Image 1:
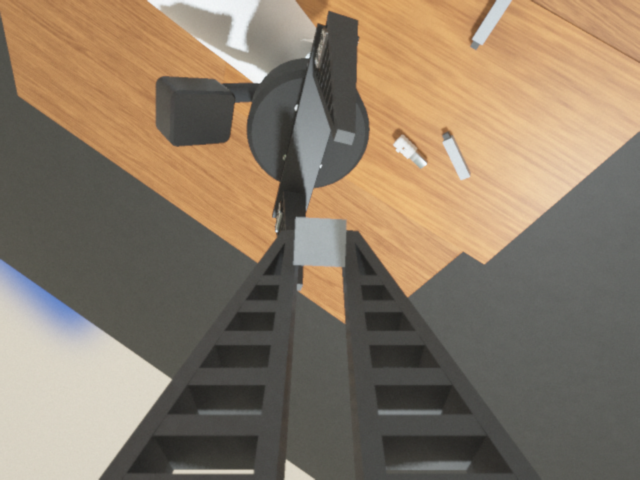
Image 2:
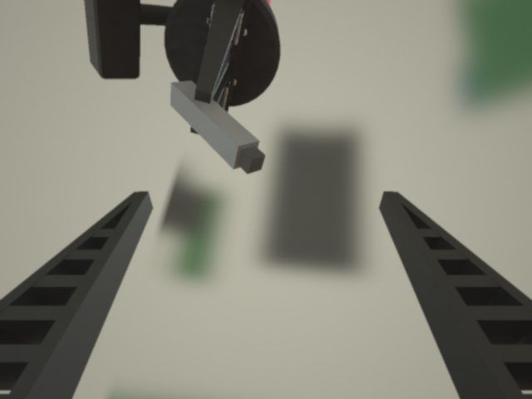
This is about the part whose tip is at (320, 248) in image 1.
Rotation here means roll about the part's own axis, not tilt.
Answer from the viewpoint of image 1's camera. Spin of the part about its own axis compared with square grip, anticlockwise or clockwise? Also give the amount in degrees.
3° clockwise

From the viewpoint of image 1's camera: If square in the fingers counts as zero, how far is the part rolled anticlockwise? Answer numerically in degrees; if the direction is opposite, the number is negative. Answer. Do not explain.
-3

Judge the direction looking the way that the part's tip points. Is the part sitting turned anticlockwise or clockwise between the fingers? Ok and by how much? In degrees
3° clockwise

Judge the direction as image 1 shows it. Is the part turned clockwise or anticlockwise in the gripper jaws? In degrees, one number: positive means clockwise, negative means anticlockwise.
3
